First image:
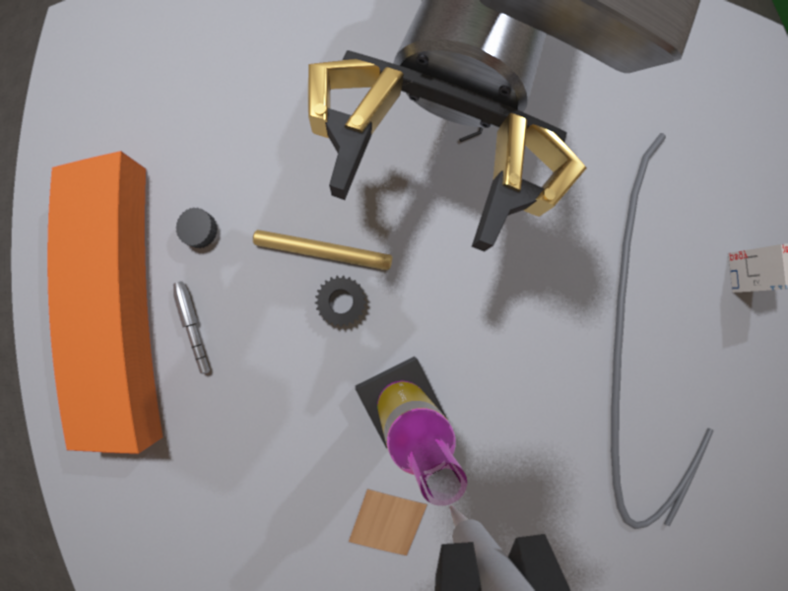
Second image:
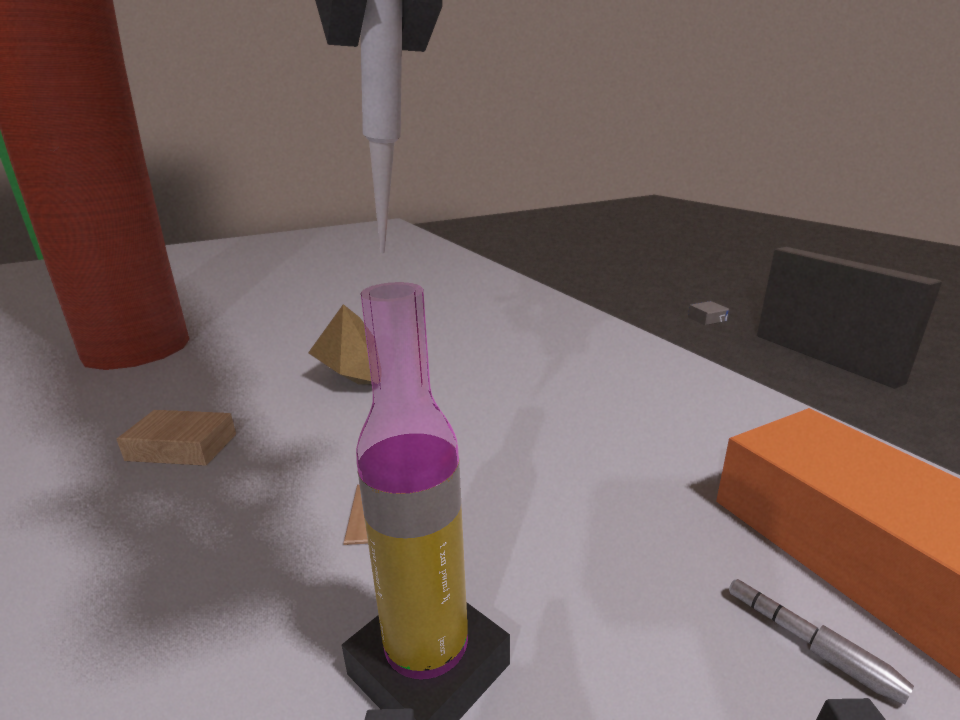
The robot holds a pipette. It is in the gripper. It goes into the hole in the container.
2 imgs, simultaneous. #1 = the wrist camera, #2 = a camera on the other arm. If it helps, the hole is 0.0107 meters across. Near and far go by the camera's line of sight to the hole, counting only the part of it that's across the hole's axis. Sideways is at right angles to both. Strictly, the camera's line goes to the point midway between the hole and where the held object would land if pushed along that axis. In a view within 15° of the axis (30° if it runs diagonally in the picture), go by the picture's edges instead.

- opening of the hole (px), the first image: [443, 484]
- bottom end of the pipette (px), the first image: [451, 507]
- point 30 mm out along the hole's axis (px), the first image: [468, 529]
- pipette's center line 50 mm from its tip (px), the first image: [494, 574]
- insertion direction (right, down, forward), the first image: [-0.09, 0.04, 1.00]
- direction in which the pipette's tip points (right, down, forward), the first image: [-0.03, 0.21, 0.98]
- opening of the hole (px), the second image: [392, 291]
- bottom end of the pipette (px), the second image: [382, 252]
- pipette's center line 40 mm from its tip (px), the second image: [381, 57]
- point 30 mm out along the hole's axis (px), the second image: [378, 155]
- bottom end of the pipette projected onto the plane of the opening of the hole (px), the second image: [386, 287]
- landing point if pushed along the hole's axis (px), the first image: [445, 495]
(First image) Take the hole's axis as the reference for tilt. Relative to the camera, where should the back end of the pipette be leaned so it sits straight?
Away from the camera
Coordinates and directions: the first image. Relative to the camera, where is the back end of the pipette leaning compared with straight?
Toward the camera
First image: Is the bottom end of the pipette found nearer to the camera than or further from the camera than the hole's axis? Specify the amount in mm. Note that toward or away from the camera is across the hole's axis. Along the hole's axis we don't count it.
further, 3.7 mm
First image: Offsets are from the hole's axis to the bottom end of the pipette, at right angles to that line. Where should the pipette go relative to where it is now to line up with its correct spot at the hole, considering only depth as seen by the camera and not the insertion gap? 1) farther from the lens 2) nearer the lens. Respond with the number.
2
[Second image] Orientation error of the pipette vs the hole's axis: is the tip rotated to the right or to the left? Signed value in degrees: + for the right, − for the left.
-5
